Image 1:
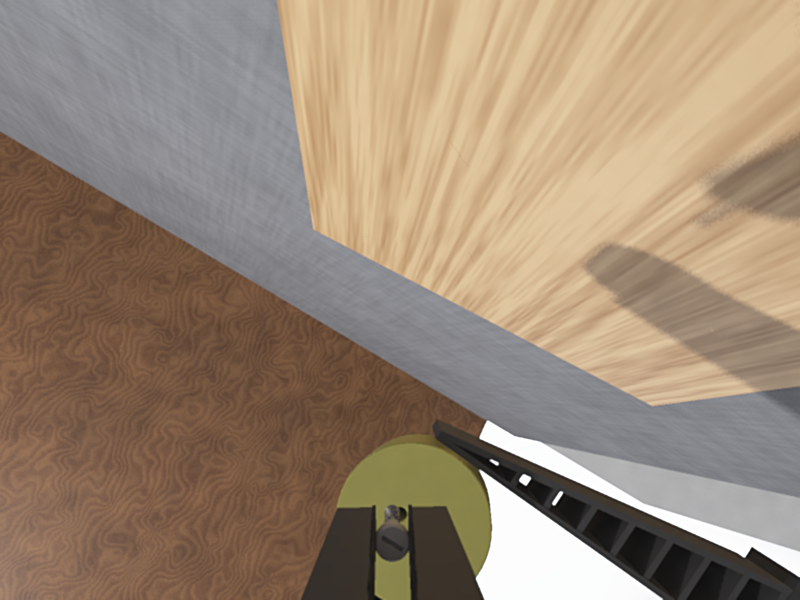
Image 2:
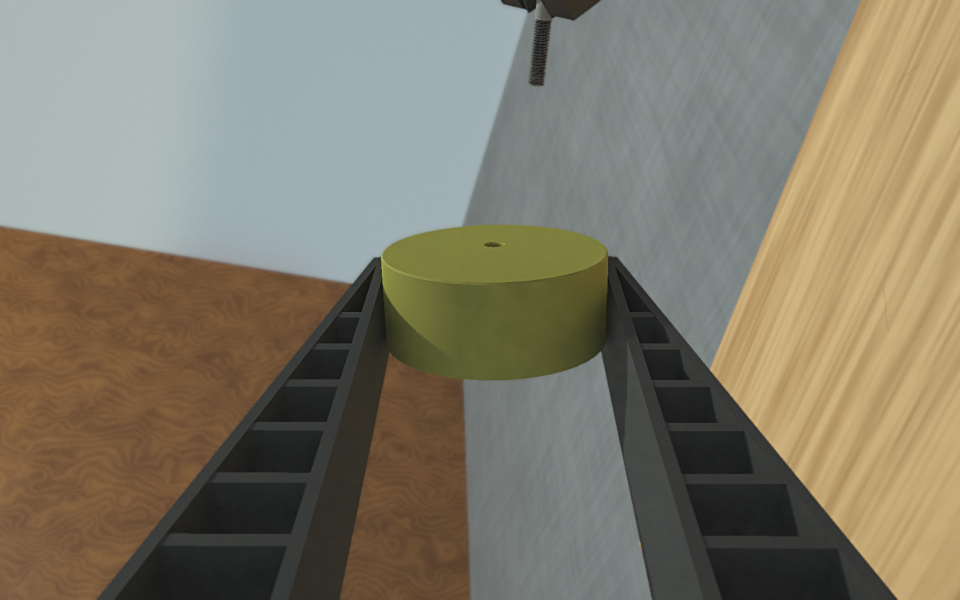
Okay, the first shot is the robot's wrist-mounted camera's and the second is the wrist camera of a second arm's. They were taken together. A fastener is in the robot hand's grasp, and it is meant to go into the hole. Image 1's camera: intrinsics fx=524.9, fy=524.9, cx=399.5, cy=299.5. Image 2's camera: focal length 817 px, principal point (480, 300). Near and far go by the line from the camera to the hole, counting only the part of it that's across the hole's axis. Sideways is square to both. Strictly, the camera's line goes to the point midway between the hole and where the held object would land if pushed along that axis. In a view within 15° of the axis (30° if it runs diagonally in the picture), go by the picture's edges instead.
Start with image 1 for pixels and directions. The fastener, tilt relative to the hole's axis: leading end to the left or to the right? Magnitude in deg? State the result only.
7° left
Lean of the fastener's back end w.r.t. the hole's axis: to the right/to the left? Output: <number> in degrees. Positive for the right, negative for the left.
7
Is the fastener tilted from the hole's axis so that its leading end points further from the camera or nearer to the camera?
further
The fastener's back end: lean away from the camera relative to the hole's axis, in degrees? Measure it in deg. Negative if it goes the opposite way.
-6
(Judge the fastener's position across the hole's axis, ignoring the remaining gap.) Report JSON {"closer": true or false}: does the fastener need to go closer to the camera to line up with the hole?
{"closer": false}
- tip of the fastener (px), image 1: (392, 512)
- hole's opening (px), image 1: (400, 514)
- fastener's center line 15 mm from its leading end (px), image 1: (392, 533)
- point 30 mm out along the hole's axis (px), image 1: (378, 557)
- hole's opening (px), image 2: (494, 244)
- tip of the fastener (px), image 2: (535, 84)
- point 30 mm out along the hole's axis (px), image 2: (491, 69)
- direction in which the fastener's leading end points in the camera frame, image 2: [-0.09, 0.90, 0.42]
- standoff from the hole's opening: 27.1 mm
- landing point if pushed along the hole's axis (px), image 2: (535, 240)
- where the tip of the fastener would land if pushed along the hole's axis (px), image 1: (409, 482)
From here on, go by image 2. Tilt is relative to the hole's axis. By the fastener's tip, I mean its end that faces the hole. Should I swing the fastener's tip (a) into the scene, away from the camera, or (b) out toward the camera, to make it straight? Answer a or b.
b
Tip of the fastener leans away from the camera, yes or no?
Yes
